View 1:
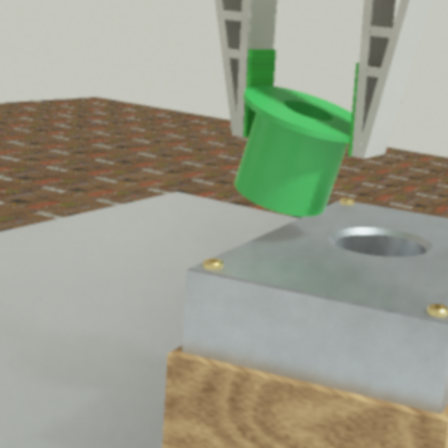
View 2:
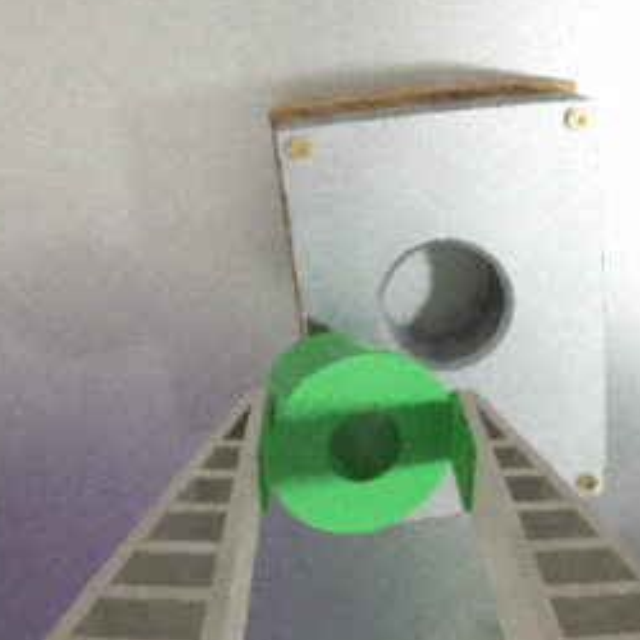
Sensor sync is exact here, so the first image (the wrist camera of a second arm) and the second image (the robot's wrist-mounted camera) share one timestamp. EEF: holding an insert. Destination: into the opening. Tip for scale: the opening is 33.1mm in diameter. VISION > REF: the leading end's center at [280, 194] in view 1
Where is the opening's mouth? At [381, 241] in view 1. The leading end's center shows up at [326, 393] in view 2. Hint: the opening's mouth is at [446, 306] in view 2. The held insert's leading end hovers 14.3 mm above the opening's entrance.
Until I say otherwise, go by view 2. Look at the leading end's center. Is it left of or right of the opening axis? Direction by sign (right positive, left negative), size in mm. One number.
-34.9
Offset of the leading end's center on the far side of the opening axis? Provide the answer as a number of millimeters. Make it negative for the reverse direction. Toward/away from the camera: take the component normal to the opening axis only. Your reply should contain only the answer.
11.7
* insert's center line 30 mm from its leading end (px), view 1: [306, 116]
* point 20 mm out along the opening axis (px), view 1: [386, 187]
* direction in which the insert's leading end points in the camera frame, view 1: [-0.34, 0.90, 0.26]
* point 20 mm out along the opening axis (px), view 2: [456, 331]
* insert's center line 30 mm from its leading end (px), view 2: [361, 443]
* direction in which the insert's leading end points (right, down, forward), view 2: [-0.27, -0.37, 0.89]
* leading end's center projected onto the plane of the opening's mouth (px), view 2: [326, 372]
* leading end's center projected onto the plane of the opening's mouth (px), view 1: [277, 234]
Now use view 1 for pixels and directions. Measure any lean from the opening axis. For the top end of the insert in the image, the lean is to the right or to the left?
right
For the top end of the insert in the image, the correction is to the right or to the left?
left
